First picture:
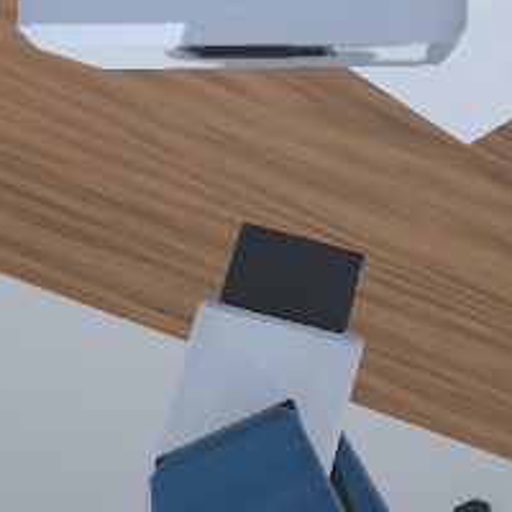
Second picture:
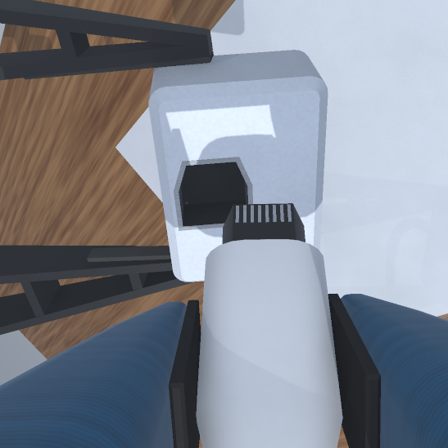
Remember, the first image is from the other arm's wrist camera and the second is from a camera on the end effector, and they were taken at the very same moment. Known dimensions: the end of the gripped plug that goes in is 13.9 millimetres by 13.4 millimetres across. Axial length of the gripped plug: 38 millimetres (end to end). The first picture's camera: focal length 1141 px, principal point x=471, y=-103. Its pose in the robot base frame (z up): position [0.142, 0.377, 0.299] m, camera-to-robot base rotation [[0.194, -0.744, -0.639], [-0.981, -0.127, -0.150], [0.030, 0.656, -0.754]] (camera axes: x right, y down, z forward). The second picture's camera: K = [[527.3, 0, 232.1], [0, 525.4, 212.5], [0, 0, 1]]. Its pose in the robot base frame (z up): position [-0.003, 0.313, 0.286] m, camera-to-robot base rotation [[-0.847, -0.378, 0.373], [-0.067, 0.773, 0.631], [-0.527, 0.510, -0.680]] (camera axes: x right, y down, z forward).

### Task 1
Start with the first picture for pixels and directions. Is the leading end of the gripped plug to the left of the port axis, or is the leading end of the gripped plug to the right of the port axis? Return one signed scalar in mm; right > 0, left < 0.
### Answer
5.7
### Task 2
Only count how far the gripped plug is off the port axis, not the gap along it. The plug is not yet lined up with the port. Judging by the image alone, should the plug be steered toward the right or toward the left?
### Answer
Toward the left
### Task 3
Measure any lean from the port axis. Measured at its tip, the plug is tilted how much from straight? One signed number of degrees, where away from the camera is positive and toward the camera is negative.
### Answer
+4°
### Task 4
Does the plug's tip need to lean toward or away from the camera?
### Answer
It needs to lean toward the camera.
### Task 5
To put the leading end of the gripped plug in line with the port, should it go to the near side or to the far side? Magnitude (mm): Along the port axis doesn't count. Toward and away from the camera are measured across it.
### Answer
7.3 mm to the near side
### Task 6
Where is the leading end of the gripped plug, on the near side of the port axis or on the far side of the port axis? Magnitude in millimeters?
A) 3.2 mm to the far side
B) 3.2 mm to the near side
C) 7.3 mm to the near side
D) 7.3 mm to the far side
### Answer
D
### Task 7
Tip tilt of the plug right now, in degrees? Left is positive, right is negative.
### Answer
-16°
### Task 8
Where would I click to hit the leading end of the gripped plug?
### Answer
x=307, y=239
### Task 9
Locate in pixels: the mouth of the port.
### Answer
x=260, y=52
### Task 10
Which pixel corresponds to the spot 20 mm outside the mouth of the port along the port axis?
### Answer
x=255, y=236
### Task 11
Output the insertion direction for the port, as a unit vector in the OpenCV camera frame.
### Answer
[-0.02, -0.97, 0.23]
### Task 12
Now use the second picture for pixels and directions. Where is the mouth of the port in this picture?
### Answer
x=213, y=194
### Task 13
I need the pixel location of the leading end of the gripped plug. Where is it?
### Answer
x=263, y=230
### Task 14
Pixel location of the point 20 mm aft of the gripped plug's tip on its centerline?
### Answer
x=266, y=339
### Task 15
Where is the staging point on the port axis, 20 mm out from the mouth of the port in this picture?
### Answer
x=218, y=254
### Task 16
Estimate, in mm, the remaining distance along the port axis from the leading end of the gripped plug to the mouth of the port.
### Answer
20.9 mm
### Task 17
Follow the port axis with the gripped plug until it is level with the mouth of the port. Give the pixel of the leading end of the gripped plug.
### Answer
x=250, y=170
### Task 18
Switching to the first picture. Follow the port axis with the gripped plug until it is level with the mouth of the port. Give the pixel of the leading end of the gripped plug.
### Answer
x=310, y=57
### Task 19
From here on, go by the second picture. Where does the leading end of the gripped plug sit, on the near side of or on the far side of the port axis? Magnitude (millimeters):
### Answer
4.5 mm to the near side
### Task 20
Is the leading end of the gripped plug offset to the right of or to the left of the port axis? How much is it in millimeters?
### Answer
8.2 mm right
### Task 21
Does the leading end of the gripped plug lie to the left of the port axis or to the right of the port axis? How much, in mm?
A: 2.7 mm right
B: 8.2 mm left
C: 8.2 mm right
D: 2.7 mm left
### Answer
C
